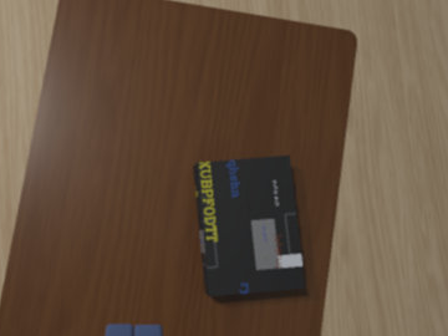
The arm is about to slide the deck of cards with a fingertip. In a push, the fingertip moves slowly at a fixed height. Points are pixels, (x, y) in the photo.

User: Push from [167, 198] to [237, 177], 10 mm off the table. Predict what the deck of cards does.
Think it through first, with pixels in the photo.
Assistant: In the photo, it goes mostly right.
The center of mass is at [246, 225].
The push's line passes above the center of mass.
Pushing right, above the center of mass, turns it clockwise.
Answer: It slides, and turns clockwise by about 35° (seen from above).
